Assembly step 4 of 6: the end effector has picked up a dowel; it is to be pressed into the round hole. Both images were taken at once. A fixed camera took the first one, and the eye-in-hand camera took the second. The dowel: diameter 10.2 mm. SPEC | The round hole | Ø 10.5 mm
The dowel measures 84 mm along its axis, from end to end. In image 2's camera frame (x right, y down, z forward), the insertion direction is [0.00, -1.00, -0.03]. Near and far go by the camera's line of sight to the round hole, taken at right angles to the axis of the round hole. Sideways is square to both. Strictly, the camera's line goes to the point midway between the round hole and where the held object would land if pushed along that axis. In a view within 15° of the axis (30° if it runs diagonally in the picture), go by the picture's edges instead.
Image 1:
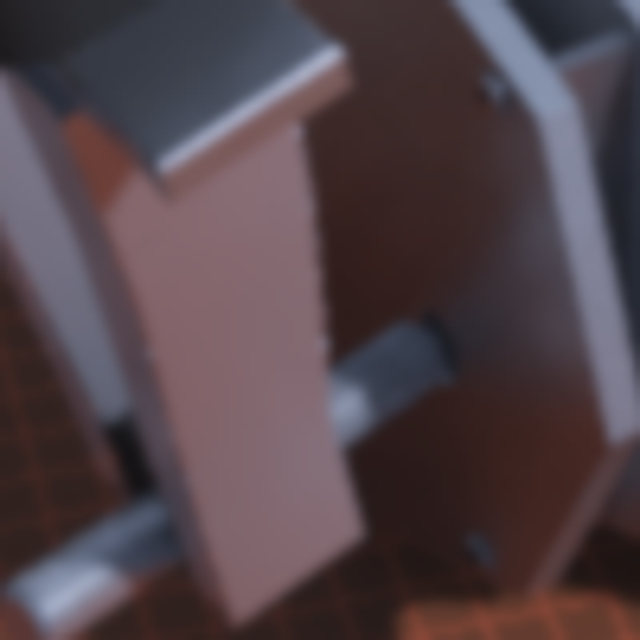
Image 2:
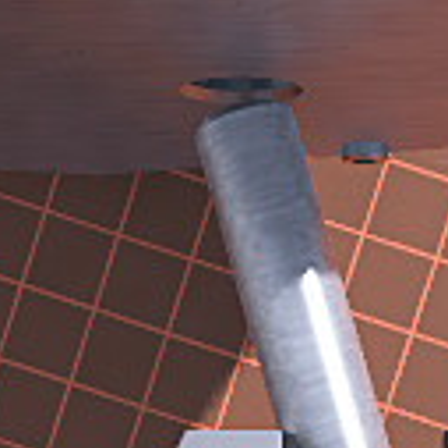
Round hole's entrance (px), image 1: [434, 345]
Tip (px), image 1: [421, 351]
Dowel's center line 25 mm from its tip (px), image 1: [313, 425]
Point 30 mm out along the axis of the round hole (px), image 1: [265, 422]
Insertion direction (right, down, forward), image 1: [0.83, -0.28, 0.48]
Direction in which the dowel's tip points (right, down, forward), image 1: [0.64, -0.28, 0.71]
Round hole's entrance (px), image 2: [241, 90]
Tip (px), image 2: [241, 115]
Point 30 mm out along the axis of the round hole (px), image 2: [241, 392]
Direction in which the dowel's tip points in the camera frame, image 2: [-0.27, -0.96, 0.10]
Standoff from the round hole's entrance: 2.4 mm
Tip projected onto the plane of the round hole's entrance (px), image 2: [241, 90]
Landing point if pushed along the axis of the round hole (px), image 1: [434, 345]
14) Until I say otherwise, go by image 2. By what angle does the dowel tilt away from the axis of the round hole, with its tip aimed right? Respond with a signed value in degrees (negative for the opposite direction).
-16
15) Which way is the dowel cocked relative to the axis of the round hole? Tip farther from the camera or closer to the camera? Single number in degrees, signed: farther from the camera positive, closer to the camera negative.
8
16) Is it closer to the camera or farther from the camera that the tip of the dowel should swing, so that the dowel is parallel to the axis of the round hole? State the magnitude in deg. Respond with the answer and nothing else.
8° closer
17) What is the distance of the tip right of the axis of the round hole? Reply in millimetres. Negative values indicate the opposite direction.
0.0
